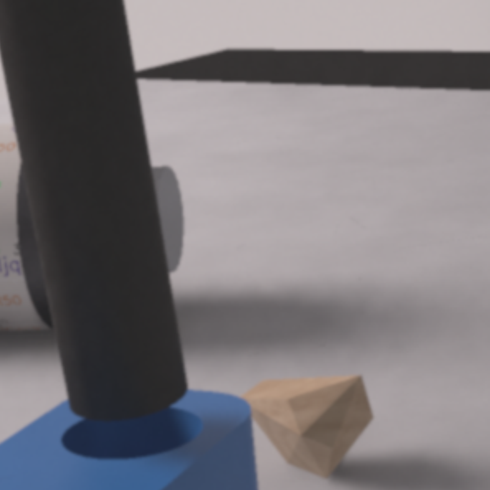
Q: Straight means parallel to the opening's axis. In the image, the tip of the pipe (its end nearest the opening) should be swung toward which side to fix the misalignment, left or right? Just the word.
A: left
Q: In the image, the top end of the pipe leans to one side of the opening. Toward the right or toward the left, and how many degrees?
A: Toward the left, 3°
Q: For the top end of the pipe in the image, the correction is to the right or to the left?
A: right
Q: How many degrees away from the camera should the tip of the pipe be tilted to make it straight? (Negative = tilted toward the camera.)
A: -3°
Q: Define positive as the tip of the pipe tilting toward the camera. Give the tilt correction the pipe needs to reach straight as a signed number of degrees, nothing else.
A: 3
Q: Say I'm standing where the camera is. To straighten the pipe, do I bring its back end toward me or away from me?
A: Away
